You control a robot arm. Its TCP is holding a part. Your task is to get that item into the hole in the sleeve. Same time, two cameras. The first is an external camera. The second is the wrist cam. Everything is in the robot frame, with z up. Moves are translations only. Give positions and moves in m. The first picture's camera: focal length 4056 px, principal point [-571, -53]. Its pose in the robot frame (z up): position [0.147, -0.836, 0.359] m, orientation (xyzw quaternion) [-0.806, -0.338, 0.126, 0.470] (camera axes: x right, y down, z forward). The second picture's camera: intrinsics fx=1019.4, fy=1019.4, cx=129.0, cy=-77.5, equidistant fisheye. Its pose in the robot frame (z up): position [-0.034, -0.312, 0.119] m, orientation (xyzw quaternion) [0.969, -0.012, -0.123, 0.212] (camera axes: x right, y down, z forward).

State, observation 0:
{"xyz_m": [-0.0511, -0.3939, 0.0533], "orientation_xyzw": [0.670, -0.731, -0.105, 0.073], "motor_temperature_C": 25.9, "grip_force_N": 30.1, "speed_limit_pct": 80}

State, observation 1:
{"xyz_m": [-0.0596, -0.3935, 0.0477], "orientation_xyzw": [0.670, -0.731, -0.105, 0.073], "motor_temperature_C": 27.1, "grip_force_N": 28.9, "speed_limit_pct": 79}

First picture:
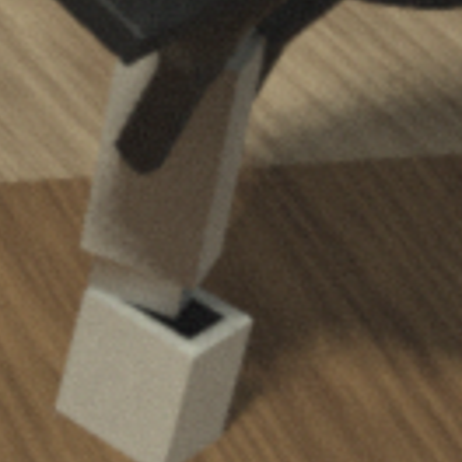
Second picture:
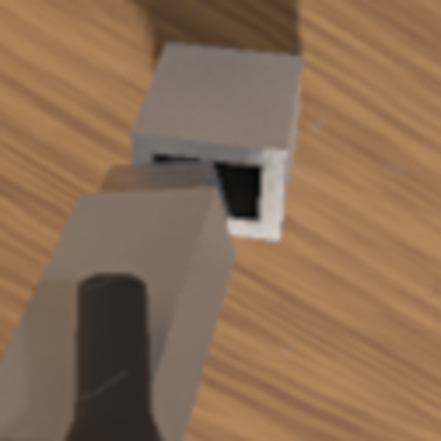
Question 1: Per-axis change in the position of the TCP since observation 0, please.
[-0.0085, 0.0004, -0.0056]
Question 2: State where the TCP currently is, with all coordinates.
[-0.0596, -0.3935, 0.0477]
